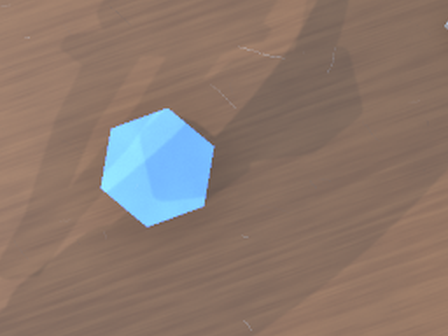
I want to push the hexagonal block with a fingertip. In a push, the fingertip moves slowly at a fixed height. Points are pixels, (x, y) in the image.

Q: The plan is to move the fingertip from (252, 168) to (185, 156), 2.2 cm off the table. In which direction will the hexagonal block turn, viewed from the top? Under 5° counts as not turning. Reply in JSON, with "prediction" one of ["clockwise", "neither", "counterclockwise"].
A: {"prediction": "counterclockwise"}
